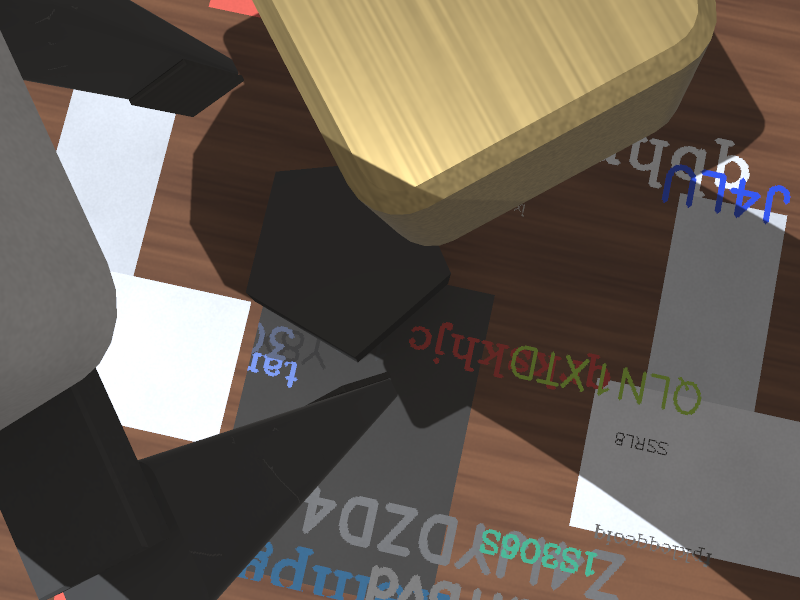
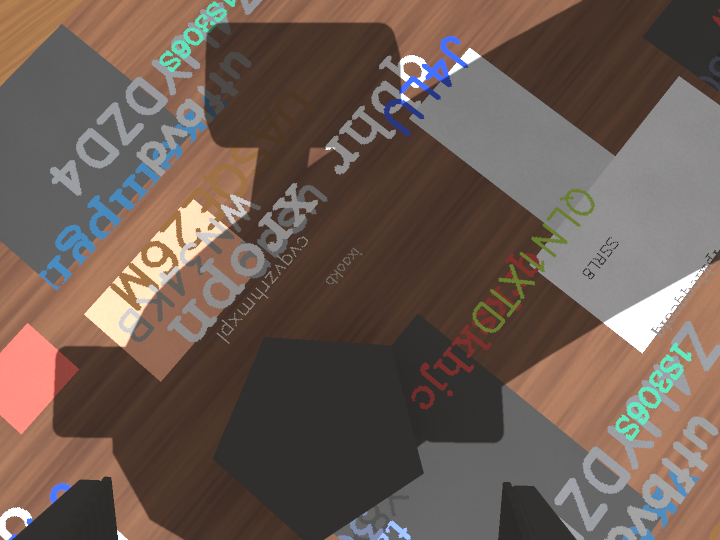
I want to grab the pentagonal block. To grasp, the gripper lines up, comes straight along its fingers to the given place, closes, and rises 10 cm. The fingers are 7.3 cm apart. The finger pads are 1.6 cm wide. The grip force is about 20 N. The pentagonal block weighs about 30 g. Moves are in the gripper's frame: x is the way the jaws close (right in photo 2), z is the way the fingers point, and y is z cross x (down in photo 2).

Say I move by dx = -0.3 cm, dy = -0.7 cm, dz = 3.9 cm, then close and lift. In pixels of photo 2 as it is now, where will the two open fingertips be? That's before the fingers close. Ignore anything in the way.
(160, 387) and (455, 390)

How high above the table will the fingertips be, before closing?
2.6 cm

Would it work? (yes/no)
no

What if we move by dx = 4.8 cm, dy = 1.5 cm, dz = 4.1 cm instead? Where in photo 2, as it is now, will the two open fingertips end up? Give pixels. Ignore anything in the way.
(367, 462) and (649, 466)

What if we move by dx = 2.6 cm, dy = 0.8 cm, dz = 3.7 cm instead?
(278, 445) and (568, 449)
